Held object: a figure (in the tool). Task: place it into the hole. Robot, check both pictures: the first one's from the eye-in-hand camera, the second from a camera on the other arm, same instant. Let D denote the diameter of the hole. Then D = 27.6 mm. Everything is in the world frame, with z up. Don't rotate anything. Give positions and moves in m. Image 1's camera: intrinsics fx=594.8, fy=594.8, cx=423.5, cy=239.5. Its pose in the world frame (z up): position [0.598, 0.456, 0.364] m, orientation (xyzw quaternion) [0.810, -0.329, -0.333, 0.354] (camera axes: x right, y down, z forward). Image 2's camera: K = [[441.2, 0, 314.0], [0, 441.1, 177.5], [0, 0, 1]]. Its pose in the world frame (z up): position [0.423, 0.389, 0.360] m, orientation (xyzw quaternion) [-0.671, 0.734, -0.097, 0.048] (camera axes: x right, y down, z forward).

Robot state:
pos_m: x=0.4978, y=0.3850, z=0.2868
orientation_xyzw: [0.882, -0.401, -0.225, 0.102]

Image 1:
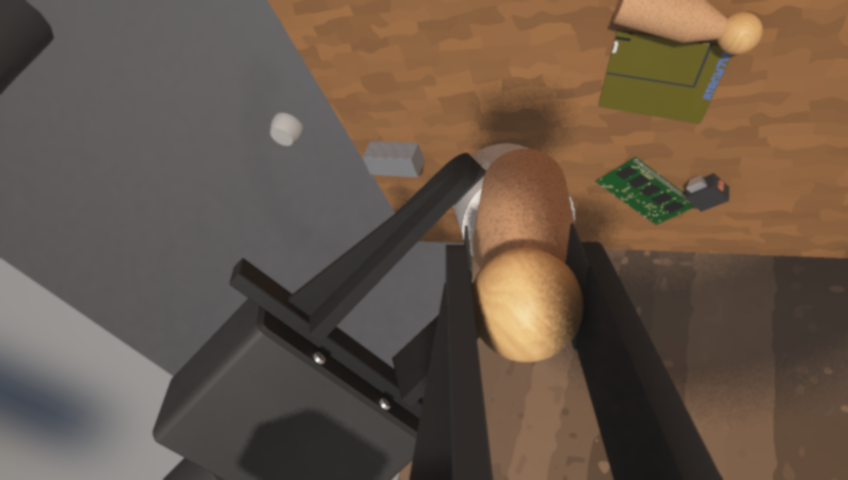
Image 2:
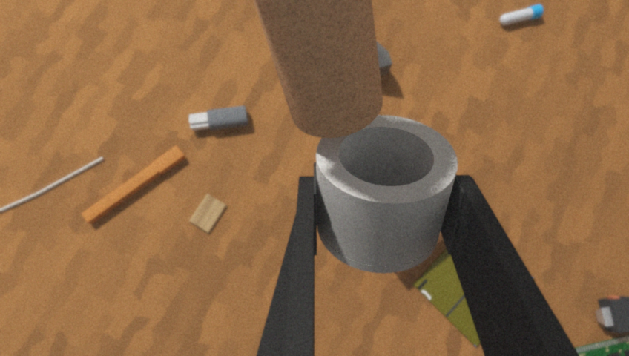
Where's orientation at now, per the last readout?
[0.882, -0.401, -0.225, 0.102]

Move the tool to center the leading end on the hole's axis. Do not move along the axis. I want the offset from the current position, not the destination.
x=-0.0102, y=-0.0128, z=0.0075

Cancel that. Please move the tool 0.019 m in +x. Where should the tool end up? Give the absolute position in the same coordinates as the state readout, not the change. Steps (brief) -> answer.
Now at x=0.4978, y=0.3850, z=0.2868
Move by x=0.0190, y=0.0000, z=0.0000
x: 0.4978 + 0.0190 = 0.5168
y: 0.3850 + 0.0000 = 0.3850
z: 0.2868 + 0.0000 = 0.2868
Answer: x=0.5168, y=0.3850, z=0.2868
